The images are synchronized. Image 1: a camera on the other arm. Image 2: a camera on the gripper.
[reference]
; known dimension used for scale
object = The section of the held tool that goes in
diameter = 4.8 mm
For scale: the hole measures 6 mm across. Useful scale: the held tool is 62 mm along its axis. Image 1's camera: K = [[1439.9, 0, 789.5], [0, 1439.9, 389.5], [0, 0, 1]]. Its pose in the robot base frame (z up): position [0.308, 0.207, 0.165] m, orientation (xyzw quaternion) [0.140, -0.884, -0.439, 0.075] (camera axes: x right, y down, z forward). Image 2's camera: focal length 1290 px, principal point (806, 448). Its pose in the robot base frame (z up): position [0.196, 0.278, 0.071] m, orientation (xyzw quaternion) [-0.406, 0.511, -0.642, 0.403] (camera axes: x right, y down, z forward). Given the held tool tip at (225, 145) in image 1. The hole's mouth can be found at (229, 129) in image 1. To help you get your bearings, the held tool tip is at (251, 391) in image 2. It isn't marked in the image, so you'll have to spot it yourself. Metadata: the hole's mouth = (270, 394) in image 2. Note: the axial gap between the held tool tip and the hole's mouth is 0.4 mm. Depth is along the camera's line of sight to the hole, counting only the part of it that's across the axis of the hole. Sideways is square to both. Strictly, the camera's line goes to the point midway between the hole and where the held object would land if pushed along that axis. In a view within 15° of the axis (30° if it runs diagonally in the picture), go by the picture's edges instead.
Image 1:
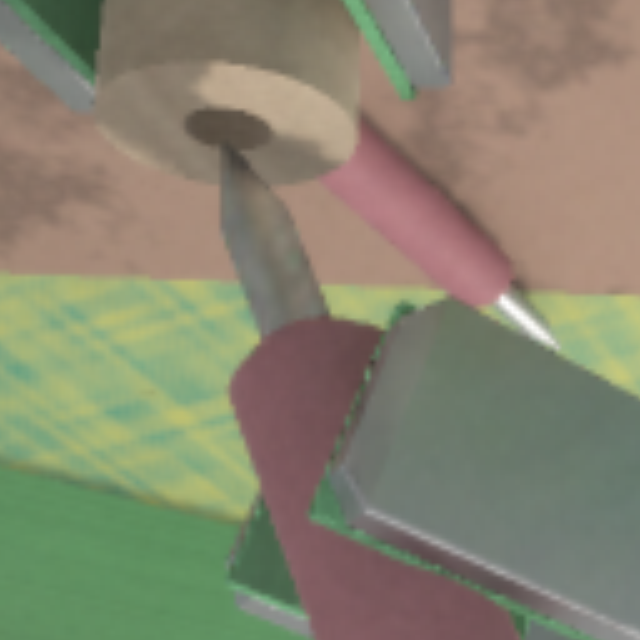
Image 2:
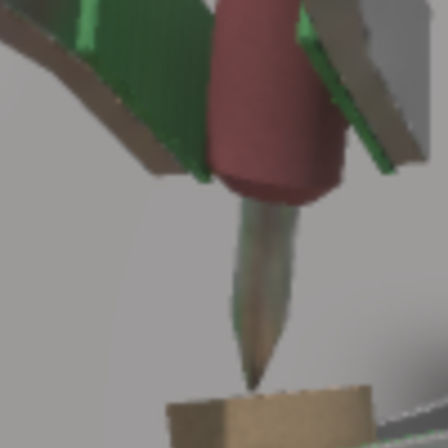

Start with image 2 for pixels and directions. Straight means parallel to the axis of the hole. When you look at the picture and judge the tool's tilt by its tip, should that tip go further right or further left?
The tip should go further right.

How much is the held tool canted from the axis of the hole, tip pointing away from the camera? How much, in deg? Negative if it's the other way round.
+20

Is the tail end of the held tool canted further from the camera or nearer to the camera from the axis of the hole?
nearer
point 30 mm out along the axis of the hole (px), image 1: (202, 539)
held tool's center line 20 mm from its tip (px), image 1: (312, 367)
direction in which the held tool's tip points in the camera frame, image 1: [-0.44, -0.81, 0.39]
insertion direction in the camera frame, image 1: [-0.07, -0.94, 0.33]
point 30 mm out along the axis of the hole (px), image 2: (227, 62)
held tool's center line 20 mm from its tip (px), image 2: (273, 176)
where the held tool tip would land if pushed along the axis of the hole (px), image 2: (252, 396)
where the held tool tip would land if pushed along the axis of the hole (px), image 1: (226, 140)

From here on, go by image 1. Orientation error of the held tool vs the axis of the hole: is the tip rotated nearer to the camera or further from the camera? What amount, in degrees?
14° further

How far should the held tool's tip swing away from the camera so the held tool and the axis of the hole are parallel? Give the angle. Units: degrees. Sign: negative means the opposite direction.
-14
